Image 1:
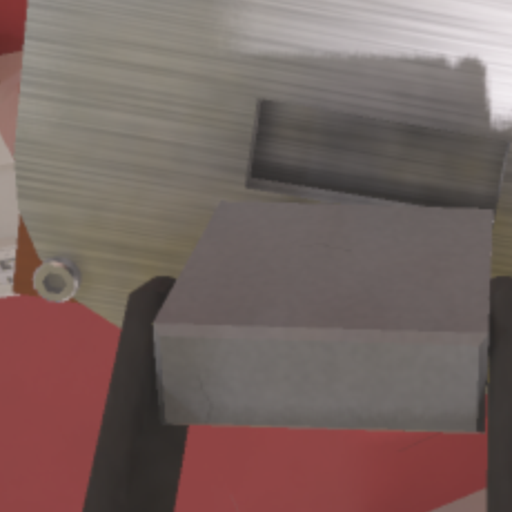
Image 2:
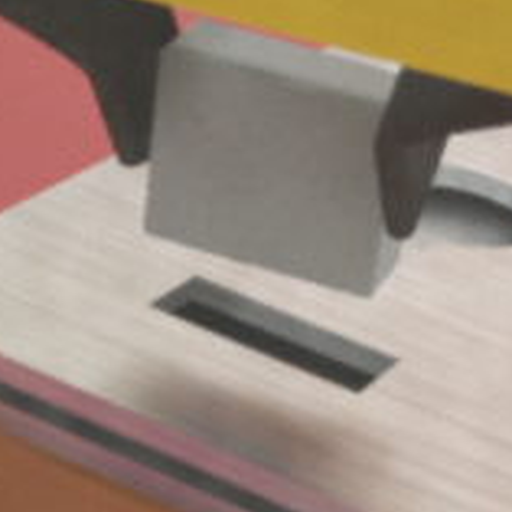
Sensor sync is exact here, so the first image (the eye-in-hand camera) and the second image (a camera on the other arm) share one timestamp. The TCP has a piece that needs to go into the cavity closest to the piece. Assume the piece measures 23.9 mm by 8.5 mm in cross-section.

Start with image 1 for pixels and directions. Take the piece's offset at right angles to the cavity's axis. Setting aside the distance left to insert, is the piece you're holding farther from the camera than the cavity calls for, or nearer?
Farther

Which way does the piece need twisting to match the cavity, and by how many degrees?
Clockwise, 9.0°

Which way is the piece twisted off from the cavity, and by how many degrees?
Counterclockwise, 9.0°

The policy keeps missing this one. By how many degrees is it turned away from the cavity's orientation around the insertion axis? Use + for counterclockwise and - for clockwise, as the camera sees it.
9.0°

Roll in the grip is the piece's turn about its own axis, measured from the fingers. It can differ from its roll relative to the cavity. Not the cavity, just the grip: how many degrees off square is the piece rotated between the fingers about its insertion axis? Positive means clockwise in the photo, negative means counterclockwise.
2.0°

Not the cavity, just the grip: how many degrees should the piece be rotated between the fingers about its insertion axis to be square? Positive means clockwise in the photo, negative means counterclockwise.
-2.0°

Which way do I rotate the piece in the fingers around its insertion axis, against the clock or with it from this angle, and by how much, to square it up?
Against the clock, 2.0°

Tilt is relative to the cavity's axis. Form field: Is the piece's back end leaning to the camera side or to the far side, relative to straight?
The back end leans 3.7° to the far side.

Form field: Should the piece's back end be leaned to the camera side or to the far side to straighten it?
The back end should be leaned 3.7° to the camera side.
